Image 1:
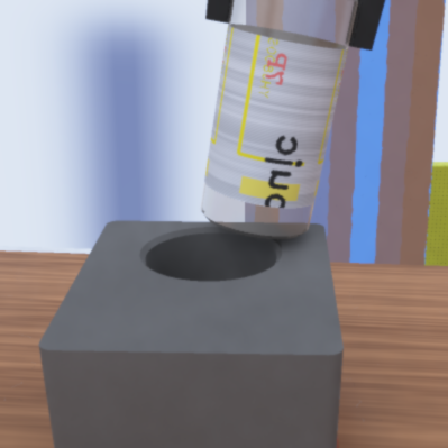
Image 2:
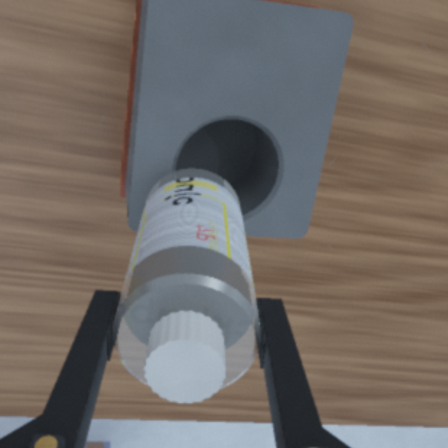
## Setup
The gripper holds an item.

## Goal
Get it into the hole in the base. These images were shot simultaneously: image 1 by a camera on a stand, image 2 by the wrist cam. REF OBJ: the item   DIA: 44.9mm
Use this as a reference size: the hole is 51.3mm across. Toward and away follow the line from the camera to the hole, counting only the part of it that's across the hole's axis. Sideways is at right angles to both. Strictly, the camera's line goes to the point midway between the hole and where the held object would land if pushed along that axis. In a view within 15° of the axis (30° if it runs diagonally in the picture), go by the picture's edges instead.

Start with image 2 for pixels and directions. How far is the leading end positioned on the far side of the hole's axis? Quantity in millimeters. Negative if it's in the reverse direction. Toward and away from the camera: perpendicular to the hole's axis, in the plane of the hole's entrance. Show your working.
Image 2: leading end at [192, 211], hole at [228, 172]
Image 1: leading end at [254, 220], hole at [211, 251]
Let g be the gap along the axis, d the offset away from image 2's camera, and s the offset to the right in image 2
s ≈ -23.8 mm
In image 2 it looks 5.9 mm out along the axis: 0.4 g + 0.91 d + 0.12 s = 5.9
In image 1 it looks 12.2 mm out along the axis: 0.93 g + 0.33 d - 0.18 s = 12.2
Solving: g = 6.0 mm, d = 7.0 mm
So: 7.0
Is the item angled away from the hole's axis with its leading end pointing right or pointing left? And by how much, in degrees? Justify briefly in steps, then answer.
Leading end at [192, 211]
50 mm back along its center line: [189, 269]
If it were straight, that would be at [213, 265]
The difference has a component of 22.4 px left
At about 2.67 px/mm, that's 22.4 / 2.67 = 8.4 mm
Its back end leans asin(8.4 / 50) = 10° that way, so its leading end points right
So: 10° right
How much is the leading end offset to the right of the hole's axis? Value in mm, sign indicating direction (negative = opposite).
-23.8
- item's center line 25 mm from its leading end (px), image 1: [265, 160]
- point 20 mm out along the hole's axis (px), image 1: [210, 202]
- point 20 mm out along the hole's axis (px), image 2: [239, 187]
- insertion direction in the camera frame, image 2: [-0.16, -0.32, 0.93]
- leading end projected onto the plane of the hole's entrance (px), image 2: [190, 206]
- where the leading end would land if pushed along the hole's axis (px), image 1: [253, 234]
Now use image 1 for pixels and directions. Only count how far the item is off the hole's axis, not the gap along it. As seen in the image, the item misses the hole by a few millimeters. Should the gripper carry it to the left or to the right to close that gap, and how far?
To the left, 17.2 mm
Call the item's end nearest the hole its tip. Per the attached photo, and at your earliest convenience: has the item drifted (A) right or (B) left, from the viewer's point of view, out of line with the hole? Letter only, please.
A
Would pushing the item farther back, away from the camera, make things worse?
Yes
